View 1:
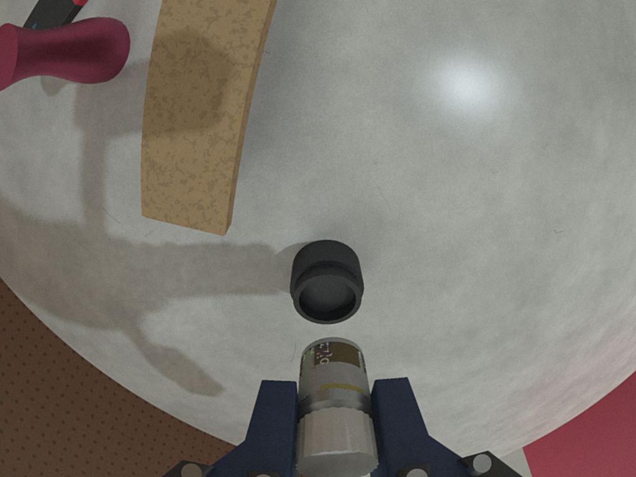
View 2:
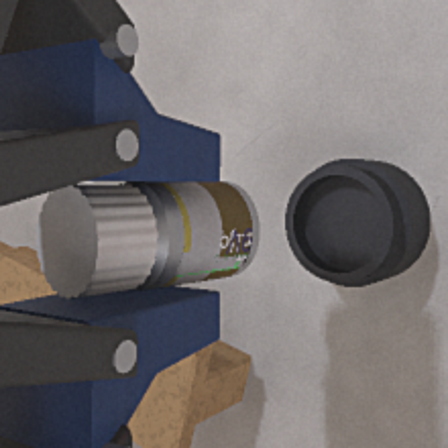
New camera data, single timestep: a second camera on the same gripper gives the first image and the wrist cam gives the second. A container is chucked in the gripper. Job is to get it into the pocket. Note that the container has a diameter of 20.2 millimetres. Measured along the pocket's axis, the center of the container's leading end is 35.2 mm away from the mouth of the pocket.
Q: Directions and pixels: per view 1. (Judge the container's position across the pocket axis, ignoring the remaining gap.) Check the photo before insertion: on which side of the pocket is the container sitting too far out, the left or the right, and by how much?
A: The right, 1 mm

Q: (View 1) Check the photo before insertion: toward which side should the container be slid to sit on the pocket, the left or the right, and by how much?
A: The left, 1 mm

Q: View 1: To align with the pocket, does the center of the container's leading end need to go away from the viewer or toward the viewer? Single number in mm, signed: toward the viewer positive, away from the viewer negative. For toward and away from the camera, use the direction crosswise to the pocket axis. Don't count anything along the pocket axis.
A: -8

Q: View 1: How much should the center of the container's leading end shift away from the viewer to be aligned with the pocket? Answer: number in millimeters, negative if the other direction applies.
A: 8

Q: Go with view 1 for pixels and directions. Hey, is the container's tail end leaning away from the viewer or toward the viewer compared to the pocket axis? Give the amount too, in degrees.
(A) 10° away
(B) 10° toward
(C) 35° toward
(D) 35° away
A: B

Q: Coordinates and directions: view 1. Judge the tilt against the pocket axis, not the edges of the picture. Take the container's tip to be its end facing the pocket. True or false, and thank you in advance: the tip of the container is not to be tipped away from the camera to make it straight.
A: True
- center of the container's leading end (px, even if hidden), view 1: [332, 356]
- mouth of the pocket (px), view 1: [327, 301]
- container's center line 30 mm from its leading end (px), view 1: [335, 434]
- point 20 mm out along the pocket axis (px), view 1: [328, 337]
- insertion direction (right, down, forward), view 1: [0.00, -0.51, 0.86]
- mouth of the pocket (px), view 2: [336, 223]
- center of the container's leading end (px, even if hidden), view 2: [230, 228]
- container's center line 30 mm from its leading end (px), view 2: [114, 237]
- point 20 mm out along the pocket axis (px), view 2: [299, 228]
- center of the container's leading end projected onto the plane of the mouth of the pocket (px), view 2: [306, 220]
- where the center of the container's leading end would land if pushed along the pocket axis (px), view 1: [329, 286]

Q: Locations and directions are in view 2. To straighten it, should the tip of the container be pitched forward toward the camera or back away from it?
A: The tip should be pitched back away from the camera.

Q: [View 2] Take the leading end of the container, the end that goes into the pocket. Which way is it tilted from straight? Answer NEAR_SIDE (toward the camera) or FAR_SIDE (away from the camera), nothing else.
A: NEAR_SIDE
